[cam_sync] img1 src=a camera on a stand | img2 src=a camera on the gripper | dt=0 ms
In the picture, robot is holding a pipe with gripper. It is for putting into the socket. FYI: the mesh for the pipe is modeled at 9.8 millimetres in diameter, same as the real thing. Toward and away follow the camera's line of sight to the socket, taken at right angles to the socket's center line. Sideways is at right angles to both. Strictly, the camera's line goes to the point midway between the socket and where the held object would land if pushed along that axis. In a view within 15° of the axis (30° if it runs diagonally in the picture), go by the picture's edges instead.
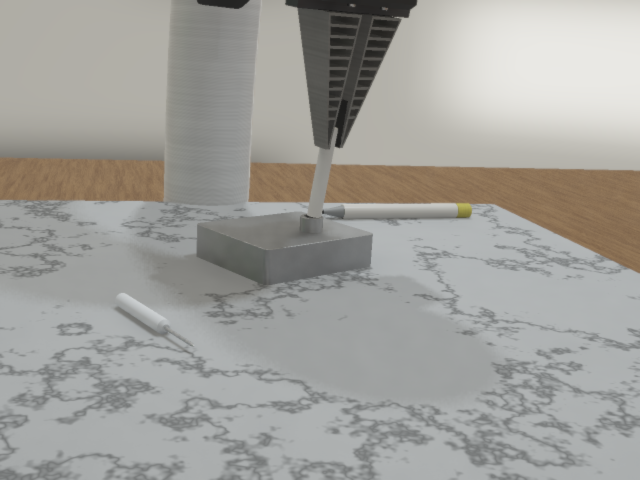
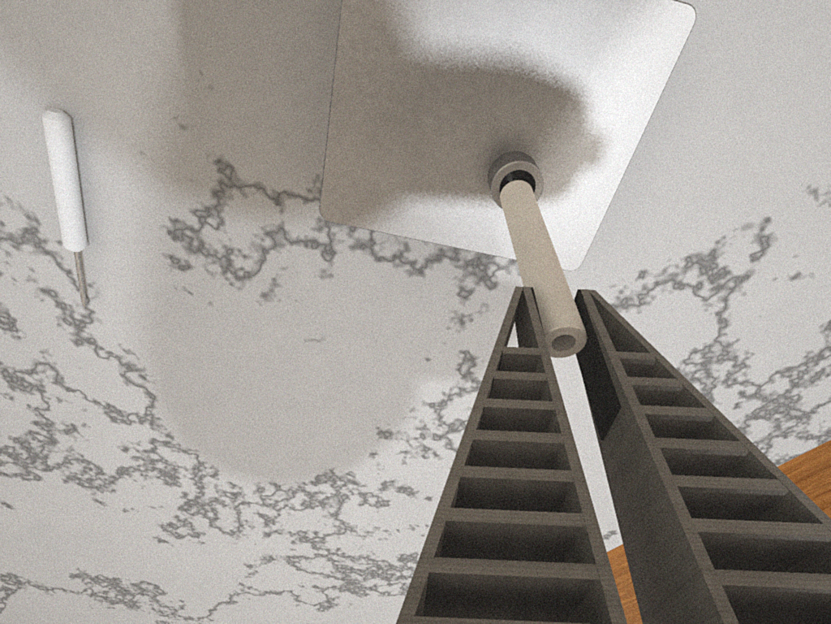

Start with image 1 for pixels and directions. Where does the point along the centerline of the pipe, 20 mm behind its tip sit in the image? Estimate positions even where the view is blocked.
(319, 187)
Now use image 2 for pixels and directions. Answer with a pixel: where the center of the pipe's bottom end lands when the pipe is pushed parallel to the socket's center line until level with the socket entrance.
(515, 194)
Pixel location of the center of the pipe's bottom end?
(516, 195)
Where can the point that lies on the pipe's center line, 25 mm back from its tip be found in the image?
(531, 242)
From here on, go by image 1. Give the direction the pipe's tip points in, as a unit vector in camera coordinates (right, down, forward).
[-0.18, 0.94, 0.29]
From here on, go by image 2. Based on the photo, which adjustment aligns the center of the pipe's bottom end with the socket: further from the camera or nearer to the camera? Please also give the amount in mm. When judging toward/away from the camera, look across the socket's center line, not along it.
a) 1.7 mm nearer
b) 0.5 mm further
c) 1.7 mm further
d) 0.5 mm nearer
a
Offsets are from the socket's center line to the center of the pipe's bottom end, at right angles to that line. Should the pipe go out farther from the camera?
No
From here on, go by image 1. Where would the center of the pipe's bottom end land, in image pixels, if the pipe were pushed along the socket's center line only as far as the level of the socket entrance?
(313, 216)
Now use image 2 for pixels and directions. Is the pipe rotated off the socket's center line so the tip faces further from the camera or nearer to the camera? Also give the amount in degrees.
7.8° nearer
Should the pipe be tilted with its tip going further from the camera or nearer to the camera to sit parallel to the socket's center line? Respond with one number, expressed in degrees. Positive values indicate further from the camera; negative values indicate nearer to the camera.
7.8
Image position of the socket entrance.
(517, 187)
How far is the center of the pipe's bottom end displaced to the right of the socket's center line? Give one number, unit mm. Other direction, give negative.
-1.2
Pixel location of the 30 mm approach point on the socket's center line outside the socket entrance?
(535, 230)
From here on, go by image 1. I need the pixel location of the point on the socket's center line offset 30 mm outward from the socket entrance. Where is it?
(314, 172)
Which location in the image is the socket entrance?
(311, 216)
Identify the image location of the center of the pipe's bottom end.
(314, 215)
